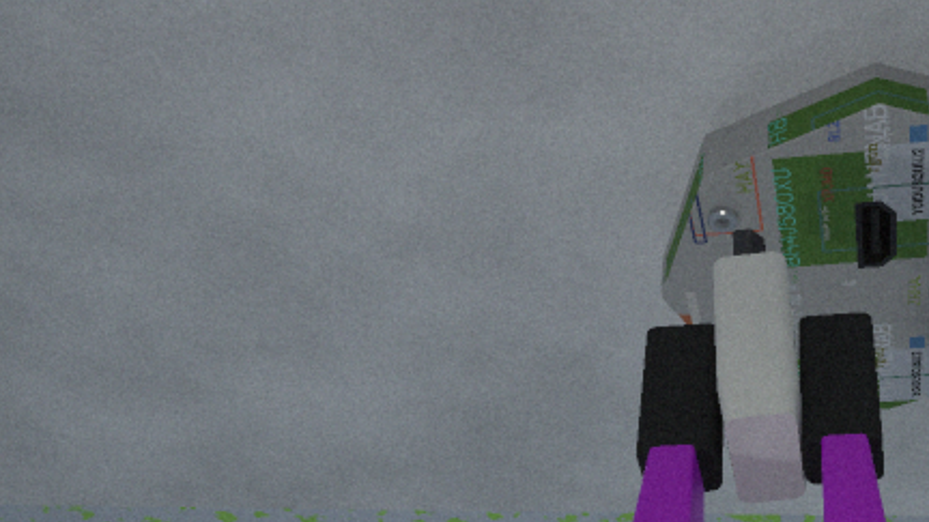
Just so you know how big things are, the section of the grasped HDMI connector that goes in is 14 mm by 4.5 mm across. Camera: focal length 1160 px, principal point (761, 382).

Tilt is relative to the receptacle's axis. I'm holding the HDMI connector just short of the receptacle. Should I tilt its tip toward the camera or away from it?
Toward the camera.
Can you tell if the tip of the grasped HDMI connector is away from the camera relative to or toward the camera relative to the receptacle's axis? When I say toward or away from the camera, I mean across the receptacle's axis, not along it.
toward
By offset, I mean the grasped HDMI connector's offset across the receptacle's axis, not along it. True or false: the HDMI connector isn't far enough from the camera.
True
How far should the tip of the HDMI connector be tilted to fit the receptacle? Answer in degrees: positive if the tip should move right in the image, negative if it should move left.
+3°
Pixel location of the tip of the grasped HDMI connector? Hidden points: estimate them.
(752, 263)
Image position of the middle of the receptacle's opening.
(876, 235)
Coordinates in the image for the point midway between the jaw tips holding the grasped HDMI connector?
(761, 342)
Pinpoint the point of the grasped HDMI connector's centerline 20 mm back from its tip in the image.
(759, 357)
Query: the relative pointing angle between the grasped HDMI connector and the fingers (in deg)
3 deg
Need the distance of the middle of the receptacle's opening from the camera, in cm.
20.6 cm
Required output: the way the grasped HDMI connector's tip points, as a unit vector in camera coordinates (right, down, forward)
[-0.05, -0.73, 0.68]
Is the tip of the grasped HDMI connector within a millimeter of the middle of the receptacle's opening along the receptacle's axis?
no
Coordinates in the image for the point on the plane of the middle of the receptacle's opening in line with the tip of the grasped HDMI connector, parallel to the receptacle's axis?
(751, 162)
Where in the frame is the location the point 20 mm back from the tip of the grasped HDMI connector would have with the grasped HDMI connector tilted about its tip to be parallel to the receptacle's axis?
(753, 368)
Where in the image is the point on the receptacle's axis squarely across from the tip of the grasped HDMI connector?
(885, 334)
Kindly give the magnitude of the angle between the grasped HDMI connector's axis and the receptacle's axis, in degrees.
7 deg
